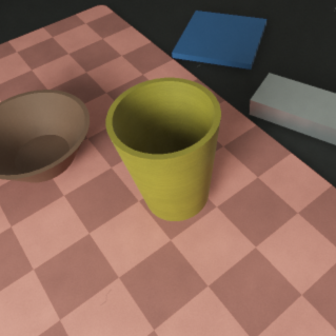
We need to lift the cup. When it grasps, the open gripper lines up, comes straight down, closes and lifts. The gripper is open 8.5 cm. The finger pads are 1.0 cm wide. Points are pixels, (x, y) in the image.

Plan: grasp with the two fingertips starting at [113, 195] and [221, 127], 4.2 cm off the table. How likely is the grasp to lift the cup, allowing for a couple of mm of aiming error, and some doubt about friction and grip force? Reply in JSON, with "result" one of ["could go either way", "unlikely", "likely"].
{"result": "likely"}
